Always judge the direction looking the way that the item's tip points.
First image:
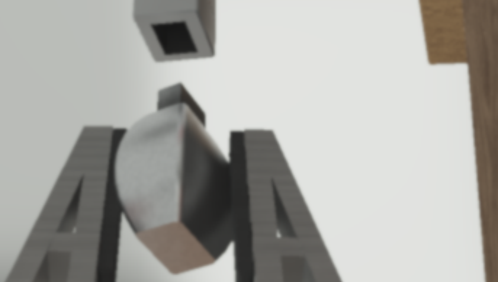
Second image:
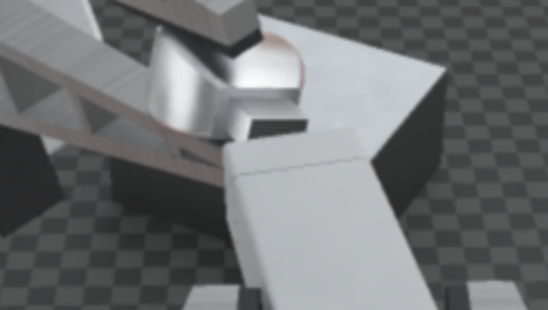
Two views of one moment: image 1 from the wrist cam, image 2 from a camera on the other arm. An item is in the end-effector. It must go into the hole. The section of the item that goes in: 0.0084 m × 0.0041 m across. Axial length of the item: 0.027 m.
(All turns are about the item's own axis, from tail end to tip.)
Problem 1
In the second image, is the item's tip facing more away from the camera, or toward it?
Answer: toward
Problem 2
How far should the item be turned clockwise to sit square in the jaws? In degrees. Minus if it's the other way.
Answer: +29.8
